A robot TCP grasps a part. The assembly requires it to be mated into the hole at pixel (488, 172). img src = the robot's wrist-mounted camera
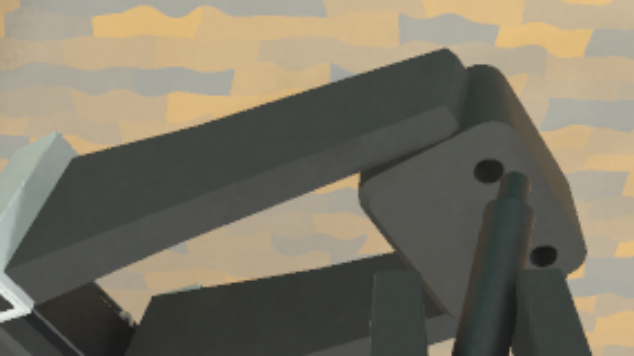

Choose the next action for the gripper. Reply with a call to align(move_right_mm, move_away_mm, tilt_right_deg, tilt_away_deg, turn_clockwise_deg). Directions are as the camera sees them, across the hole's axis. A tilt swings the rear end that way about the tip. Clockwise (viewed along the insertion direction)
align(-3.7, 10.6, 17, -13, 0)
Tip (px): (516, 181)
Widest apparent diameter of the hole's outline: 30 px
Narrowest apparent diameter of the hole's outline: 25 px
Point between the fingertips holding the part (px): (466, 304)
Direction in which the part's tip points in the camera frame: [0.27, -0.77, 0.58]
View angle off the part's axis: 51 degrees
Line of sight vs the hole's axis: 36 degrees
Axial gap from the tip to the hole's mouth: 17.8 mm
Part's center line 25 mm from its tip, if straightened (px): (540, 307)
